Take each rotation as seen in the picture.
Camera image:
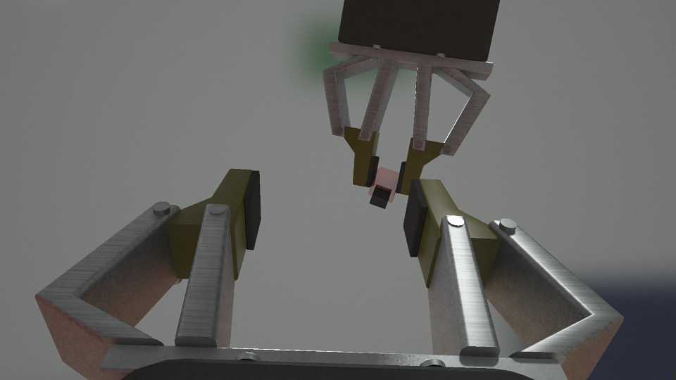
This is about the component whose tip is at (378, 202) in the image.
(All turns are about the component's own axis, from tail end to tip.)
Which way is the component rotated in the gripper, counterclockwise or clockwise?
clockwise
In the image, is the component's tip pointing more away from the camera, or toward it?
toward
